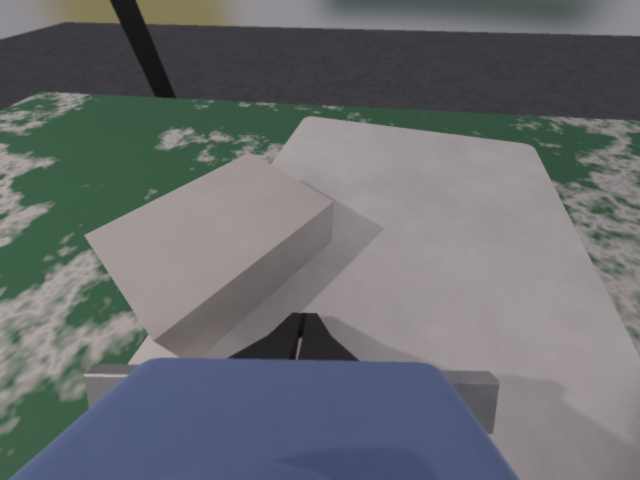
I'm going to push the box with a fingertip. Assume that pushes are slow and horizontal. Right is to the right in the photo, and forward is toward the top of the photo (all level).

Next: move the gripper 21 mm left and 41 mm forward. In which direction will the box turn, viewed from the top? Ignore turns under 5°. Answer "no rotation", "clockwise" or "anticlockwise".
anticlockwise
